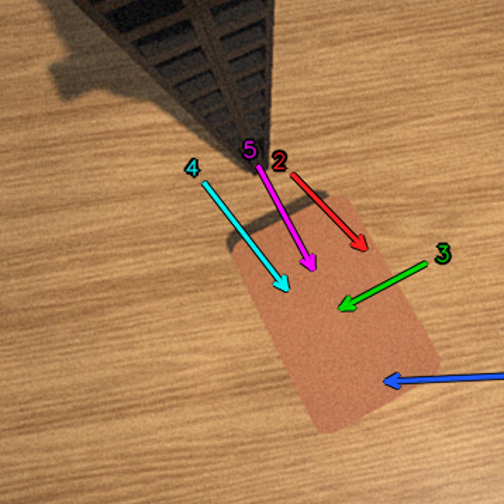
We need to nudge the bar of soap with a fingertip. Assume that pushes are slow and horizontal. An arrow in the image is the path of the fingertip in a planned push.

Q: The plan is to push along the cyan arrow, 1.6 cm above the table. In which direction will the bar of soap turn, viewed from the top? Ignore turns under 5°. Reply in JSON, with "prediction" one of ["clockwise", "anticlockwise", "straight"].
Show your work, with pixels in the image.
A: The push goes from [204, 183] to [286, 289].
In the image, it goes mostly down.
The center of mass is at [333, 310].
The push's line passes left of the center of mass.
Pushing down, left of the center of mass, turns it counterclockwise.
Answer: {"prediction": "anticlockwise"}
